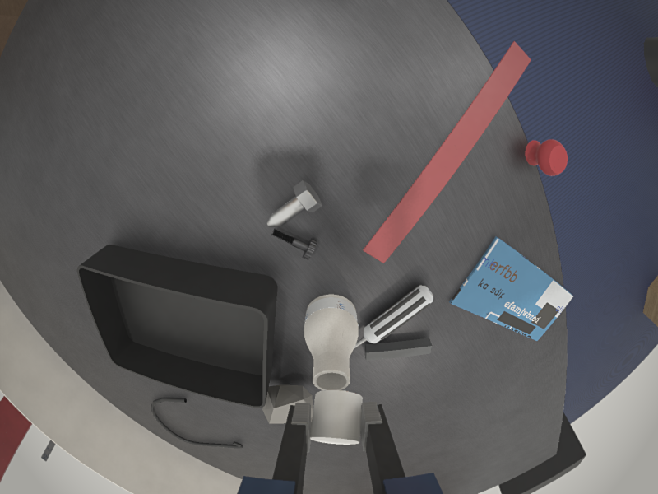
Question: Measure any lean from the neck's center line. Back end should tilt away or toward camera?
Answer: toward
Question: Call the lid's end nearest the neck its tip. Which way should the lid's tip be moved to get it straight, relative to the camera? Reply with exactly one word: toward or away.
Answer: away
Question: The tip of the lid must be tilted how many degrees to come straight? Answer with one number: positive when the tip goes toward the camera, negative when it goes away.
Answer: -17°
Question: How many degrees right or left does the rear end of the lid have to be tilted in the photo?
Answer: 6° right.
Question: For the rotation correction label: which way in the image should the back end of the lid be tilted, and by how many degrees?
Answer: Right, 6°
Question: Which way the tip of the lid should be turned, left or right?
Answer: It should be turned to the left.
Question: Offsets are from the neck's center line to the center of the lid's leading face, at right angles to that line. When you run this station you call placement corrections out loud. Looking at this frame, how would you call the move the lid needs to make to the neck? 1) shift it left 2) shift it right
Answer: 1
